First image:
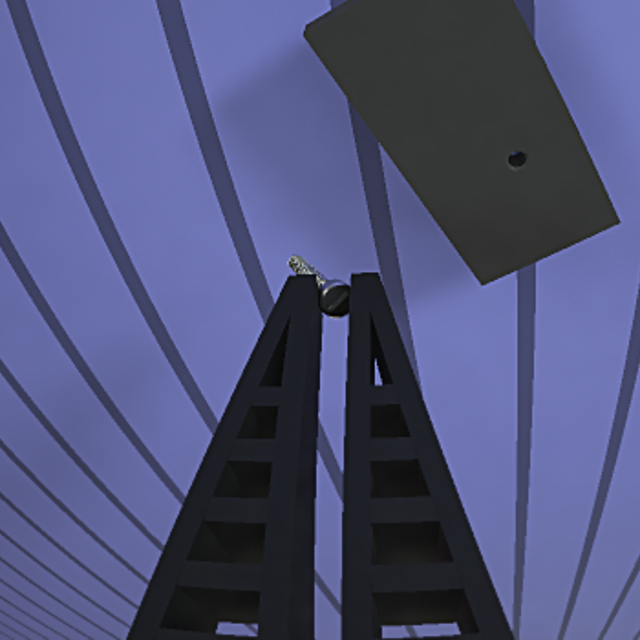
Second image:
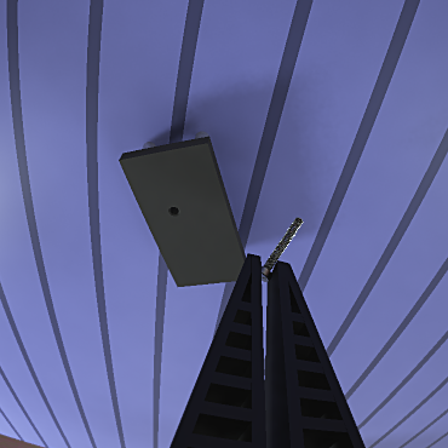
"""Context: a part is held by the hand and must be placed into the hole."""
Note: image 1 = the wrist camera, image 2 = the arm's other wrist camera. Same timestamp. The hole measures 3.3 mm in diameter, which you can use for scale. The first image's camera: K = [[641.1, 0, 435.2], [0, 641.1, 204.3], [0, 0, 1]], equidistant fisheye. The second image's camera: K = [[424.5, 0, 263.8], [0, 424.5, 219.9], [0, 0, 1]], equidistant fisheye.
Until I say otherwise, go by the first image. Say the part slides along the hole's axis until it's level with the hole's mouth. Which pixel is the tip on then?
(299, 238)

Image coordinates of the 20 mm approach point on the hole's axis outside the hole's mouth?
(540, 230)

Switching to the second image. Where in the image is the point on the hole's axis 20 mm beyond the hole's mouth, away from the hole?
(163, 250)

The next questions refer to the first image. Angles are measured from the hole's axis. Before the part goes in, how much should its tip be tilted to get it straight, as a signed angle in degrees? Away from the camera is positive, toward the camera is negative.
-25°

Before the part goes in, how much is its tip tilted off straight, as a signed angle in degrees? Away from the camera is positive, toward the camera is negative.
+25°

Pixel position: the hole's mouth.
(517, 160)

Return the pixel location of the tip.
(295, 262)

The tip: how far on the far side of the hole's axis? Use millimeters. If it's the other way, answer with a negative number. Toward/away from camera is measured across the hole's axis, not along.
15.3

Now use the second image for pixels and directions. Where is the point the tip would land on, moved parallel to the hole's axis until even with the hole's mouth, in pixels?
(298, 207)

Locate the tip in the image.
(299, 219)

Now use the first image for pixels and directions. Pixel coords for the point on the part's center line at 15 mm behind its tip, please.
(319, 284)

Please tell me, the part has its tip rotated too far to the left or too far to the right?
Too far to the left.

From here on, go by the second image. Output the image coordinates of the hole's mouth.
(174, 211)

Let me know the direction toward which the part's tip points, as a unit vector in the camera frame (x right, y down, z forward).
[0.52, -0.72, 0.46]

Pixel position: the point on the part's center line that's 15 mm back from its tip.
(276, 253)

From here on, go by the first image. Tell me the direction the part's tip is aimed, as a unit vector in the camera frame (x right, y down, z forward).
[-0.46, -0.16, 0.87]

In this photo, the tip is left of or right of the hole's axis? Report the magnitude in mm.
41.3 mm left

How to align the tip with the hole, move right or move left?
right
